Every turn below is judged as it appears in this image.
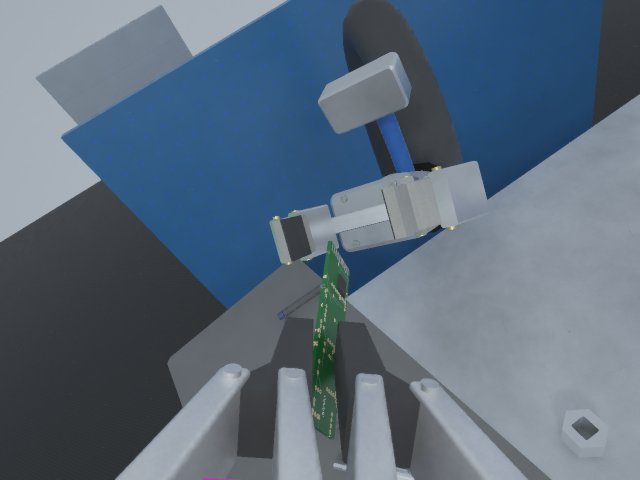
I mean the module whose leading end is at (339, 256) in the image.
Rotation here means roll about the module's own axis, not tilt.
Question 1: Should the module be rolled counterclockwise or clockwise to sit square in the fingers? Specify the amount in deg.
Clockwise, 28°
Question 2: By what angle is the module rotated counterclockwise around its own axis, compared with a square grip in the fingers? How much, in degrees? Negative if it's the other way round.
28
